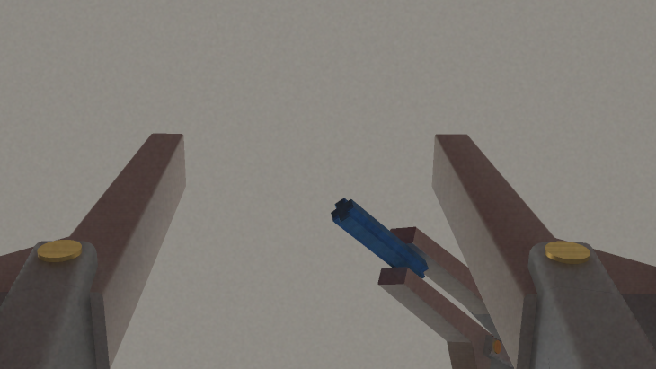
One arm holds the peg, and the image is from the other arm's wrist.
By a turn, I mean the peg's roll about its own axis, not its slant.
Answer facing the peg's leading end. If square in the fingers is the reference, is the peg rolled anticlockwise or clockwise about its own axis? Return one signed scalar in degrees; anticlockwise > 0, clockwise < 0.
31
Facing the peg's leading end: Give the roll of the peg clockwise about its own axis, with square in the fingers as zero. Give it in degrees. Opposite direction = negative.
-31
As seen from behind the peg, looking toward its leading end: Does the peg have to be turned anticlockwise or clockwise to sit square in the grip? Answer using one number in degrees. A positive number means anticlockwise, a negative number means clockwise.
31
